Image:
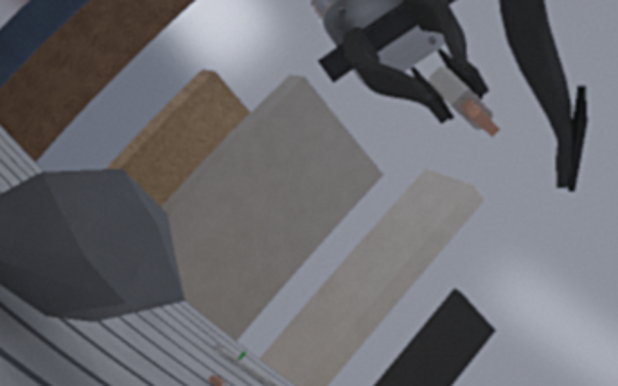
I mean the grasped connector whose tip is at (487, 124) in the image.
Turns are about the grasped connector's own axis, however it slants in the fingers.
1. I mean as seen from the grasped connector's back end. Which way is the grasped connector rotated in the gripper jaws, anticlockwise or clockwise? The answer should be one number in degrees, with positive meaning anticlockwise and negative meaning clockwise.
-13
